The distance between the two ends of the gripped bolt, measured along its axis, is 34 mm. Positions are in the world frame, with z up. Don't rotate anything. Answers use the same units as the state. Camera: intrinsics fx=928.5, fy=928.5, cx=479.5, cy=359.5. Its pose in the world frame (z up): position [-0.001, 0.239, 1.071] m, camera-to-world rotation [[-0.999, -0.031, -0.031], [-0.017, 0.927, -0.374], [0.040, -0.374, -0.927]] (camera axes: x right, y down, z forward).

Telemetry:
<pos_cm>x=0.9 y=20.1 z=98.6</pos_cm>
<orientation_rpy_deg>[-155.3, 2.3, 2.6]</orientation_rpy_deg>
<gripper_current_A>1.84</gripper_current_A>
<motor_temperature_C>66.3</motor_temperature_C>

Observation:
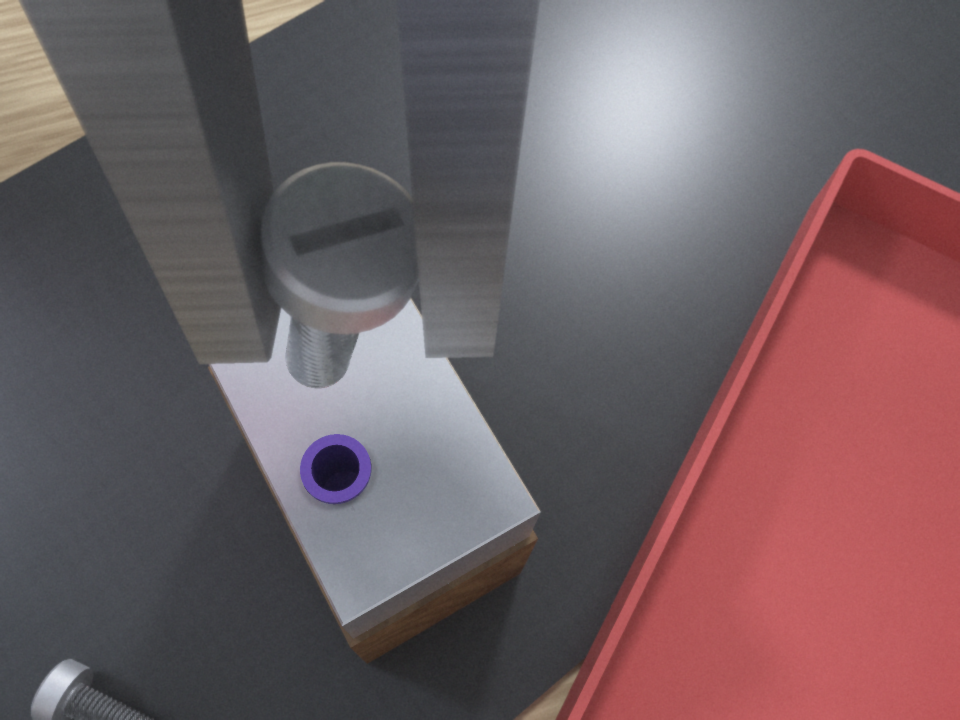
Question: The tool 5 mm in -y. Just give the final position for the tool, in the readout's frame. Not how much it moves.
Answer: x=0.9 y=19.6 z=98.6

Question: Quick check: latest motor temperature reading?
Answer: 66.3 C
